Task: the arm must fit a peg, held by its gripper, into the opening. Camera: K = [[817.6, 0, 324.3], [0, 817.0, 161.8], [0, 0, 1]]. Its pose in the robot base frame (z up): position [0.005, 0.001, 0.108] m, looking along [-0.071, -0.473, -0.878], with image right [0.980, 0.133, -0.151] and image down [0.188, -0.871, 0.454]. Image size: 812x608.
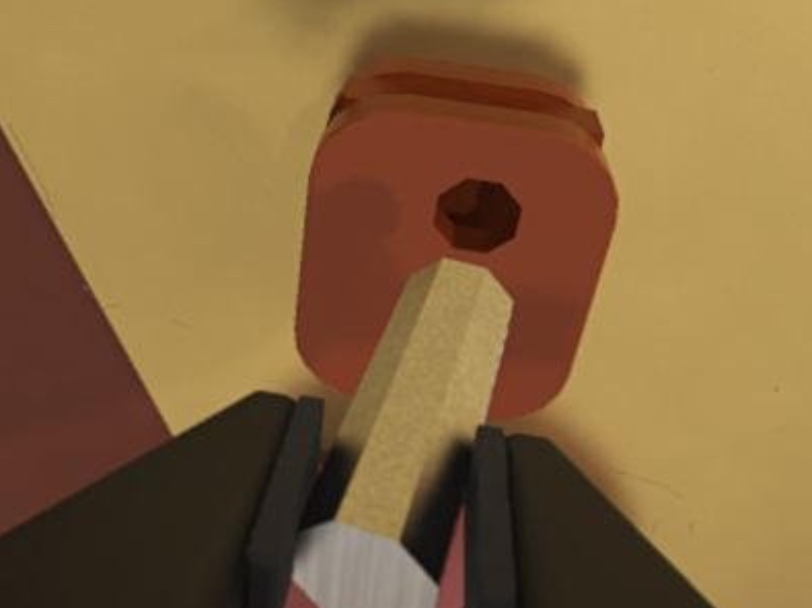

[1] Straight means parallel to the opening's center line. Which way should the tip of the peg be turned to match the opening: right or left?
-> Left
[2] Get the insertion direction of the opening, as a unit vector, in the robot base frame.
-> [0.00, 0.00, -1.00]
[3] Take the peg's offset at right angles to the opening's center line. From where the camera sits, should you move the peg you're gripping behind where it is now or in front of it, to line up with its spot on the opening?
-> Behind
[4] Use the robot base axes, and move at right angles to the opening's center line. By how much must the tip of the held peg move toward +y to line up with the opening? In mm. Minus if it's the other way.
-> -10.6
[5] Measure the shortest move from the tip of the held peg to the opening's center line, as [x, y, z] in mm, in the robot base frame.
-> [4.9, -10.6, 0.0]
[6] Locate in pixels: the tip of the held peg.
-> (458, 305)
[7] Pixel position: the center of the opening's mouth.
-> (477, 216)
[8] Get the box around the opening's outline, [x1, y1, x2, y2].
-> [433, 178, 521, 252]
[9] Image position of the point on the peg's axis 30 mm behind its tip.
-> (378, 529)
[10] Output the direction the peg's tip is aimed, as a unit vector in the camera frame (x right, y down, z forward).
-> [0.34, -0.44, 0.83]
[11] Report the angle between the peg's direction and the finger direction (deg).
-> 15°
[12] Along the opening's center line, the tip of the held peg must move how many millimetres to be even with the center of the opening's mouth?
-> 37.9 mm
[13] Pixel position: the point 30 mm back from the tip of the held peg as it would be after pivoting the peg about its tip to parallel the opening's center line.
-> (455, 543)
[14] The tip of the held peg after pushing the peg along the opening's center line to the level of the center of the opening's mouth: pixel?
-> (460, 151)
